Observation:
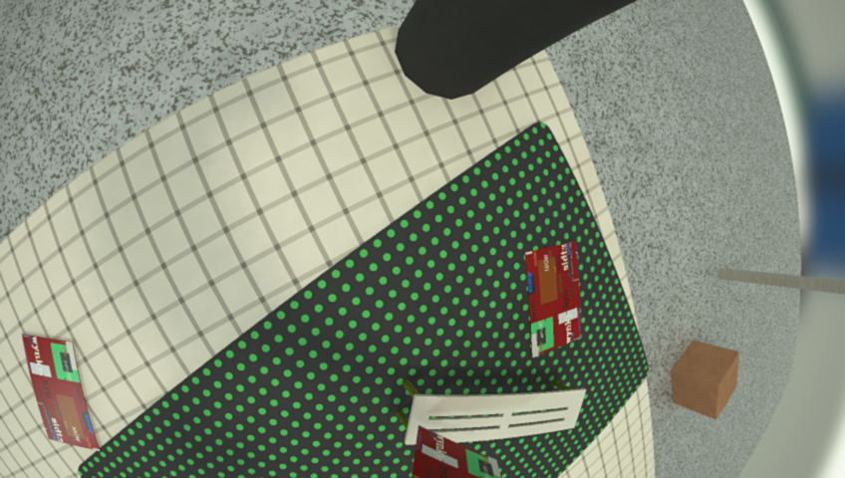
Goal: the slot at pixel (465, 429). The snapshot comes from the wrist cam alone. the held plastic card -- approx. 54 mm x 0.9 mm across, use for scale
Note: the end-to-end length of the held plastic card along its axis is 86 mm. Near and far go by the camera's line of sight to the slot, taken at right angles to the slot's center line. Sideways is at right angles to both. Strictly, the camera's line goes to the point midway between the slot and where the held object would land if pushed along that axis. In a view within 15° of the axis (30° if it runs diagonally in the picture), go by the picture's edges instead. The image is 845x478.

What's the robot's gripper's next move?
Swing the held plastic card's tail end 16° to the right and 18° further from the camera, pivoting on its tip. Roll it 18° anticlockwise, as seen from its tail end. Move the held plastic card 9 mm to the right and 9 mm further from the camera. Then guide it straight in.
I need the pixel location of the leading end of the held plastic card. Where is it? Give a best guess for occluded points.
[458, 444]
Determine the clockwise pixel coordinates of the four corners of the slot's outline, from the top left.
[426, 429], [500, 425], [499, 428], [425, 432]
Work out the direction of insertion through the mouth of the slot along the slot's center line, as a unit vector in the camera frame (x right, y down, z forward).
[-0.34, -0.04, 0.94]
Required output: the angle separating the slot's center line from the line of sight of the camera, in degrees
42
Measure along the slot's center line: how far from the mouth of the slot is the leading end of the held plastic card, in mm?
17 mm
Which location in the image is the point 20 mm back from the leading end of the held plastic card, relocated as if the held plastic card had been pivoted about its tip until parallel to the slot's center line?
[473, 461]
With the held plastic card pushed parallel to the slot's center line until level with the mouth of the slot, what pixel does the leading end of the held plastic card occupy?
[447, 430]
